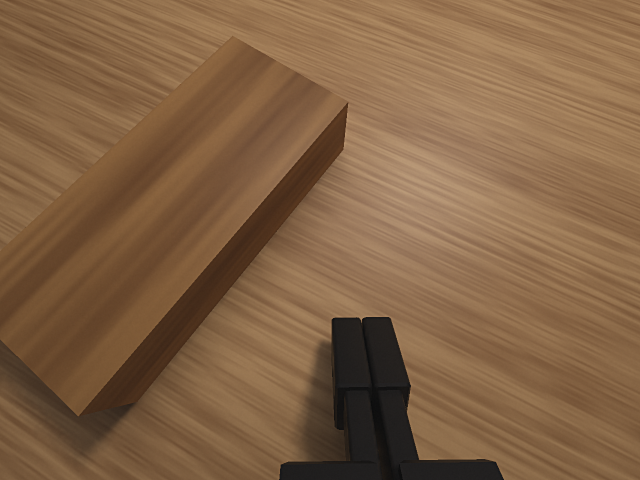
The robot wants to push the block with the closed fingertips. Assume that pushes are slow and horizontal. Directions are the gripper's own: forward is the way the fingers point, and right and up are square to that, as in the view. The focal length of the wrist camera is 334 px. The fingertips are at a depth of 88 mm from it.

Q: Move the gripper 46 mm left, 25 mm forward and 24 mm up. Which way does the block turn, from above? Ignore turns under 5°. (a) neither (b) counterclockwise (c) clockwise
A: a

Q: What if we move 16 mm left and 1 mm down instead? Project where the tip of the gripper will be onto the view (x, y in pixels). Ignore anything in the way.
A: [299, 342]
